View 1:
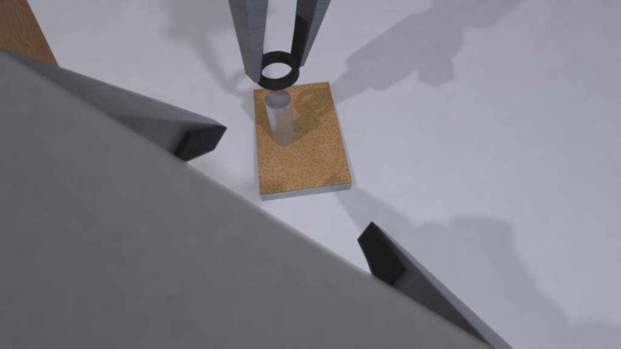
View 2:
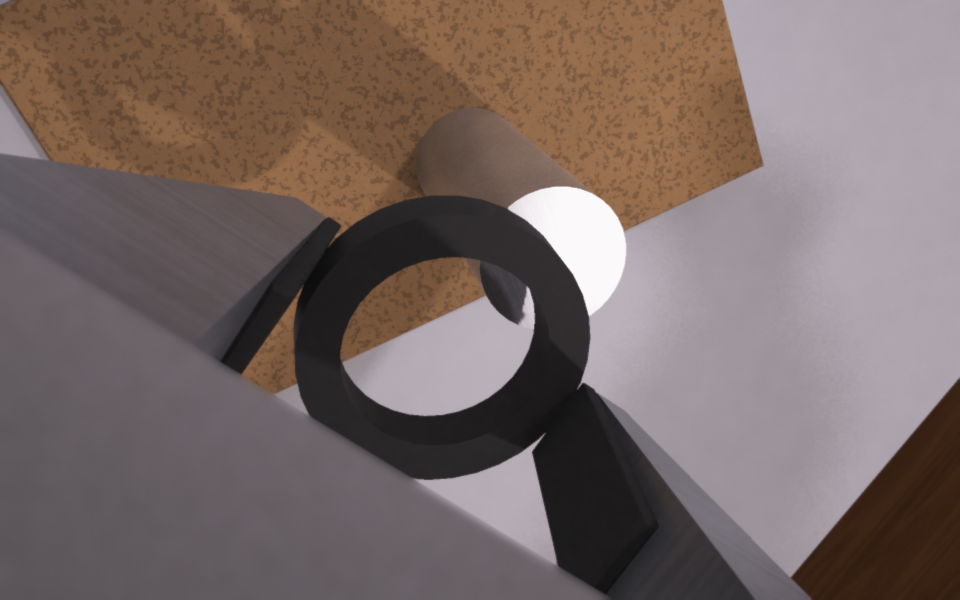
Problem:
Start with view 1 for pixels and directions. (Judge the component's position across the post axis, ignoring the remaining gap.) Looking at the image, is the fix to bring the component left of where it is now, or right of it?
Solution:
The fix is to bring it left.
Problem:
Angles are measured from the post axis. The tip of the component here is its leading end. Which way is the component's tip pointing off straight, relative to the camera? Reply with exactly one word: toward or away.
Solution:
toward
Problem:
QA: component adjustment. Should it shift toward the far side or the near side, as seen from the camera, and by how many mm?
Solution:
Near side, 19.8 mm
